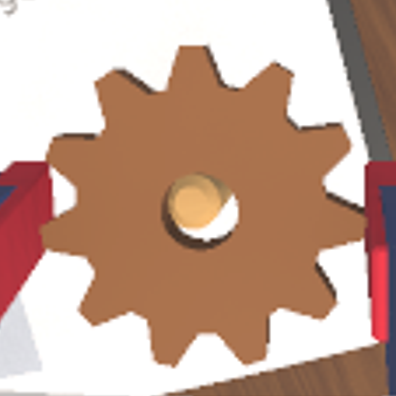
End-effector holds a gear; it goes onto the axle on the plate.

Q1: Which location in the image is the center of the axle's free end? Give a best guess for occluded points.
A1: [190, 203]
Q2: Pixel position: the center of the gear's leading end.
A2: [205, 203]
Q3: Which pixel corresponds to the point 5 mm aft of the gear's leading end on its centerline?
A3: [201, 208]
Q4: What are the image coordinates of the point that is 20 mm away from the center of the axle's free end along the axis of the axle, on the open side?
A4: [169, 226]
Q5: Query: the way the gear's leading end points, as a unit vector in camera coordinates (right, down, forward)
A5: [-0.02, 0.00, 1.00]
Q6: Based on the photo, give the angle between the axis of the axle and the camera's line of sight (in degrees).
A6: 11.3°
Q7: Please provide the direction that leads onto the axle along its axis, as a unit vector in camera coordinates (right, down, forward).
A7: [-0.01, 0.02, 1.00]
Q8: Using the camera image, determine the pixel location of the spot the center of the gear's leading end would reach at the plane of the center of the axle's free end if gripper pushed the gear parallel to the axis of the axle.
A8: [206, 202]
